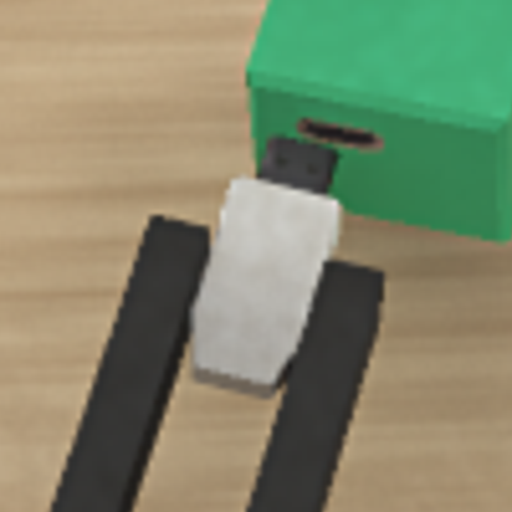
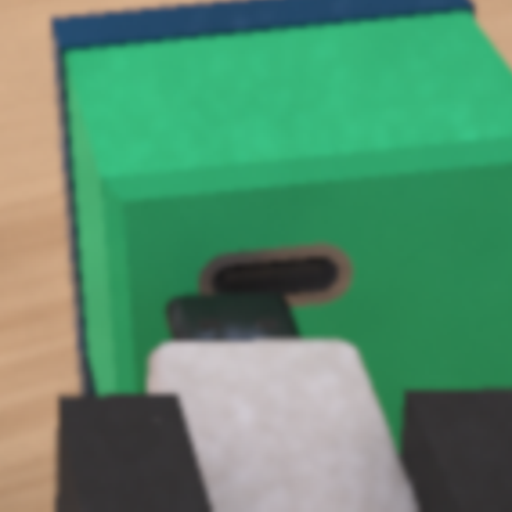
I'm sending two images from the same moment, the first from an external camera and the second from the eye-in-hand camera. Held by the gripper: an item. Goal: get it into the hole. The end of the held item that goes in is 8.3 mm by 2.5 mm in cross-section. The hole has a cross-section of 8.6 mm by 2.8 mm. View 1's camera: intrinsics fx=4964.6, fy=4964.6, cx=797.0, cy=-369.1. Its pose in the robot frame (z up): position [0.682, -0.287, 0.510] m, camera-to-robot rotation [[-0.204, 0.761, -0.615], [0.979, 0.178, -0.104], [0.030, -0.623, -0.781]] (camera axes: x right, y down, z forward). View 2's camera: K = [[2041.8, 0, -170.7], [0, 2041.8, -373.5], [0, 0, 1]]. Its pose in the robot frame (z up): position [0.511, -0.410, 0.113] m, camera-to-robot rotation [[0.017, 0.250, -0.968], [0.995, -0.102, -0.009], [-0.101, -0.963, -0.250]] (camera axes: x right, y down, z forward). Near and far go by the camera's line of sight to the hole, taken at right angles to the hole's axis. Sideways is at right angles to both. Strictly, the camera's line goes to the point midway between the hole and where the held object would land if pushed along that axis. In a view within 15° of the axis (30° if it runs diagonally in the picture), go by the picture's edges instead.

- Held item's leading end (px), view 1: (304, 145)
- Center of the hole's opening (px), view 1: (339, 134)
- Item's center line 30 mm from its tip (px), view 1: (232, 383)
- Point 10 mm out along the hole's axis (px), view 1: (316, 208)
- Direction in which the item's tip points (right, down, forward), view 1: [0.21, -0.81, 0.54]
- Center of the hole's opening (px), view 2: (275, 278)
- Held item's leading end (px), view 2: (226, 307)
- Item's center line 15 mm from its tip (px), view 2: (278, 473)
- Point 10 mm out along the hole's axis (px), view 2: (312, 368)
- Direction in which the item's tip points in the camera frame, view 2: [-0.02, -0.34, 0.94]
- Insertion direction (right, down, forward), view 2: [-0.02, -0.25, 0.97]
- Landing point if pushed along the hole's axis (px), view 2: (220, 291)
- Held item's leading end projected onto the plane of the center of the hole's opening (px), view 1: (308, 131)
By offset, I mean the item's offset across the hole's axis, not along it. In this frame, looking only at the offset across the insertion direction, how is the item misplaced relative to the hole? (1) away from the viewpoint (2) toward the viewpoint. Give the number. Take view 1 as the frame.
1
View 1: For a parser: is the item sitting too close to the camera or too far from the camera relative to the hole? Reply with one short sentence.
It is too far from the camera.
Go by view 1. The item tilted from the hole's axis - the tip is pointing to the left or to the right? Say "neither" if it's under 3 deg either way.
neither
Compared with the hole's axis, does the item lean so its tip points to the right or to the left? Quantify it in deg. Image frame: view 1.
Left, 1 deg
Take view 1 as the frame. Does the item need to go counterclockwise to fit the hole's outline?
Yes
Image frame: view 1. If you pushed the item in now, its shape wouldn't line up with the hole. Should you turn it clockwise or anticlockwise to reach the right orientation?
Turn it anticlockwise.
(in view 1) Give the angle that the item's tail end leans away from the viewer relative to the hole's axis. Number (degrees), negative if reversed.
5
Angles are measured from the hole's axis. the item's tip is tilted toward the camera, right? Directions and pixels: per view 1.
yes
